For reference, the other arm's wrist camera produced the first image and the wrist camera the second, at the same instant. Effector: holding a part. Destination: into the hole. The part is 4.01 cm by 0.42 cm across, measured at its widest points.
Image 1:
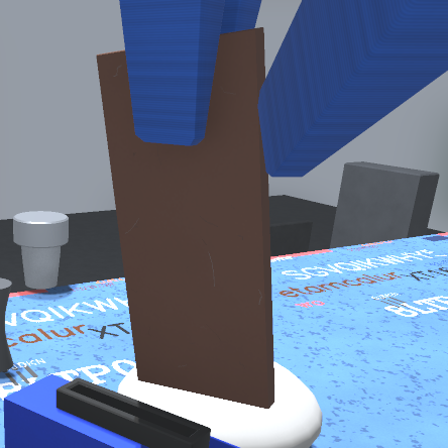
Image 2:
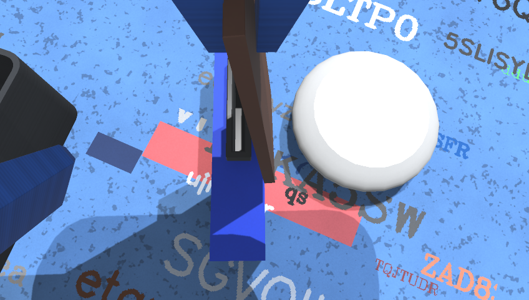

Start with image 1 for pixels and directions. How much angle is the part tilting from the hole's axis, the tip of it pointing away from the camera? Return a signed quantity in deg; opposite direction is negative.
3

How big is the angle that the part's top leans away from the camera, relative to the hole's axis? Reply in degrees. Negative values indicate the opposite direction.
-3

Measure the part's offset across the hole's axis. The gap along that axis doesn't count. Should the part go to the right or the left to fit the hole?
It should go to the left.

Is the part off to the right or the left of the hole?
It's off to the right.

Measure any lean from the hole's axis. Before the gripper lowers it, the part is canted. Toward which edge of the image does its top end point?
Left

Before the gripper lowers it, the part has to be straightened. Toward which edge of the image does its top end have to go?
Right
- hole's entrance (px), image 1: [129, 407]
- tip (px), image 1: [202, 390]
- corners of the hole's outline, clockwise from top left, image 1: [68, 388], [79, 382], [197, 428], [187, 435]
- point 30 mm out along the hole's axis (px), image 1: [134, 307]
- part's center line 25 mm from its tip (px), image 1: [195, 308]
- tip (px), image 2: [267, 136]
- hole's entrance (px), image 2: [238, 105]
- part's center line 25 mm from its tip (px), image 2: [262, 107]
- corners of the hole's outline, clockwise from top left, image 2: [233, 62], [244, 62], [244, 150], [232, 150]
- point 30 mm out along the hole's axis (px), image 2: [237, 73]
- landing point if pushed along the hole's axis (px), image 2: [267, 140]
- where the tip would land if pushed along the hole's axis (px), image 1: [200, 409]
